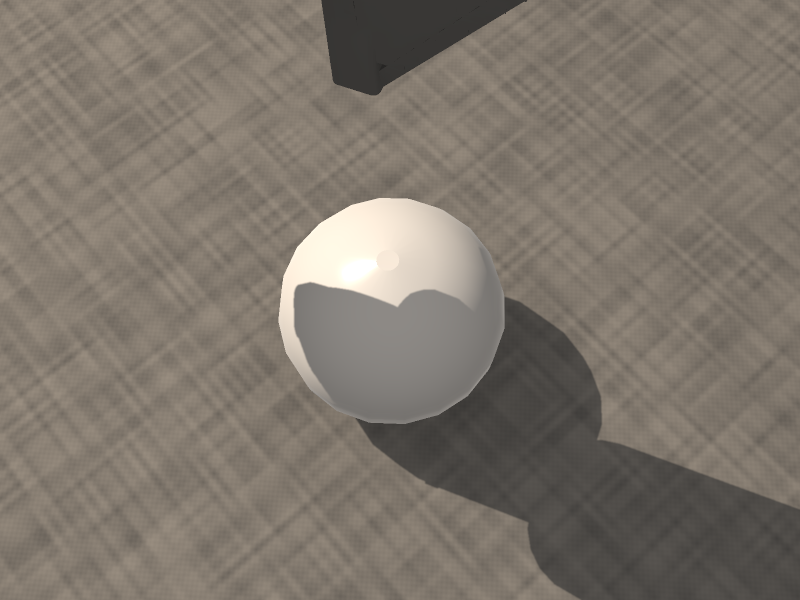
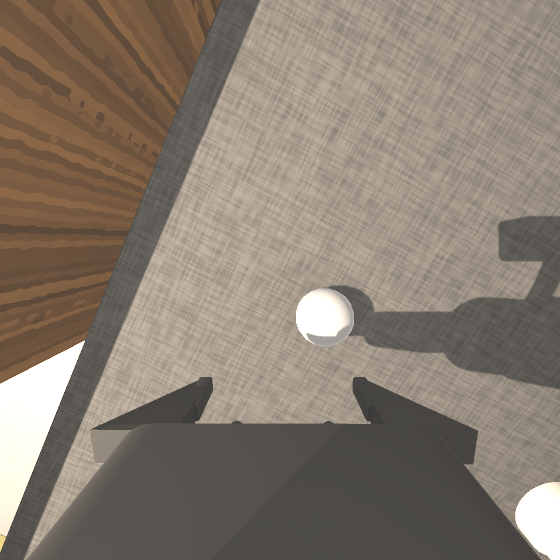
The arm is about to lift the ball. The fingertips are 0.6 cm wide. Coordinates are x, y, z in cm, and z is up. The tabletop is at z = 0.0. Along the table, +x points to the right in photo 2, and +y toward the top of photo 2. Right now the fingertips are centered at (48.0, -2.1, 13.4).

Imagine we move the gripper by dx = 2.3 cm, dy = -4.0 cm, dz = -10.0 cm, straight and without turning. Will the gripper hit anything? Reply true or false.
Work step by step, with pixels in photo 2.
Path of the gripper's tip: (282, 384) to (304, 362)
Height above the table: 13.4 cm to 3.3 cm
Nothing is in the way.
Answer: false

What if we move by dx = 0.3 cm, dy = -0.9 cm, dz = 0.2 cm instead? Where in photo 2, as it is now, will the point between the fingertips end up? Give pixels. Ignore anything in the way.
(287, 400)

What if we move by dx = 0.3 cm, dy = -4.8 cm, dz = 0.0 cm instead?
(287, 456)

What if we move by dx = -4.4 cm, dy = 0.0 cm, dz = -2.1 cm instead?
(216, 365)

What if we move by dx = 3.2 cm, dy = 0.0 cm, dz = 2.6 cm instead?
(349, 415)
